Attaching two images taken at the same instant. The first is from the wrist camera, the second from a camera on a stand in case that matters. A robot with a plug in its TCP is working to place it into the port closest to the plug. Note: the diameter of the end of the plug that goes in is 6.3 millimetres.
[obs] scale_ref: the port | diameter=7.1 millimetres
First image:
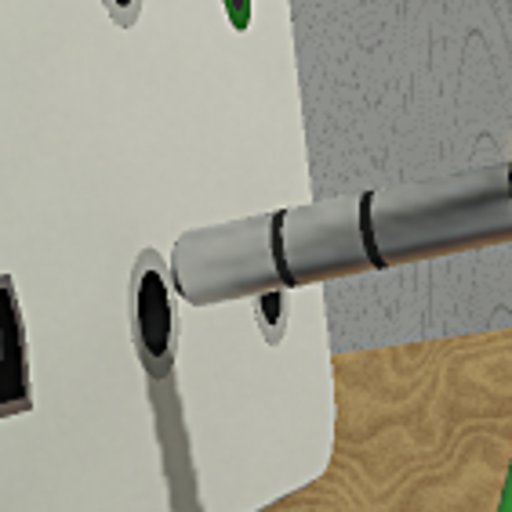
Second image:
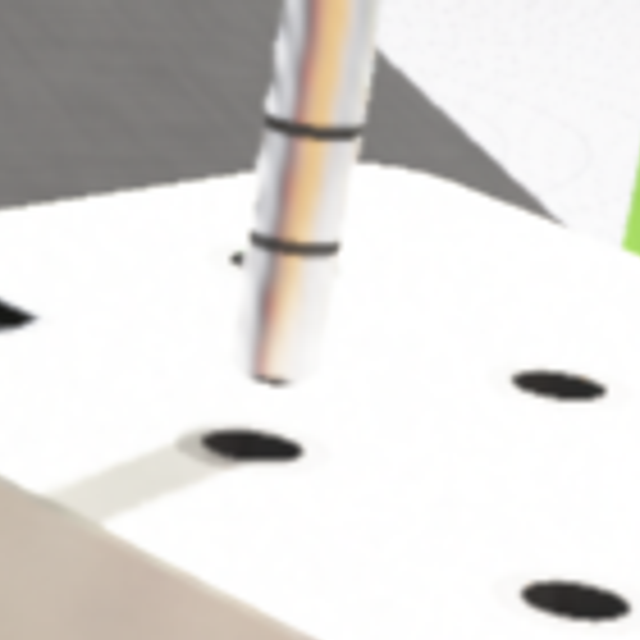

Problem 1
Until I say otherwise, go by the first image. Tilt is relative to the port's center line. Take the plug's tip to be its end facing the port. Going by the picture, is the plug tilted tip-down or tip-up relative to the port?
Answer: tip-down
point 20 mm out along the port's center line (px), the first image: [388, 277]
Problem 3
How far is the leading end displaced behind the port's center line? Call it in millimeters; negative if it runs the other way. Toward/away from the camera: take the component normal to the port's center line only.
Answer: -2
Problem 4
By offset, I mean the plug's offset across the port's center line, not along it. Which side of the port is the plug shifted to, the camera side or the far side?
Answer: The camera side, 2 mm.
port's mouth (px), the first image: [154, 313]
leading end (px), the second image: [272, 379]
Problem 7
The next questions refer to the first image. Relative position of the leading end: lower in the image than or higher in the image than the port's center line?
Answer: higher
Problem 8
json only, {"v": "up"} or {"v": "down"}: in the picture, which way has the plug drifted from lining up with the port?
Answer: {"v": "up"}
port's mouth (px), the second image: [253, 446]
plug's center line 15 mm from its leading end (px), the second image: [308, 153]
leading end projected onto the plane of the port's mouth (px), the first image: [140, 277]
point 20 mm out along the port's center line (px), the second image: [297, 149]
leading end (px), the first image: [181, 271]
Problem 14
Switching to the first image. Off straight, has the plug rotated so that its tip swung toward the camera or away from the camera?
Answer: Away from the camera
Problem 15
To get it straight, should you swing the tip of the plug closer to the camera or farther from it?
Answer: closer
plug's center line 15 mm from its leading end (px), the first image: [355, 234]
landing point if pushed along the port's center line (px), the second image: [264, 429]
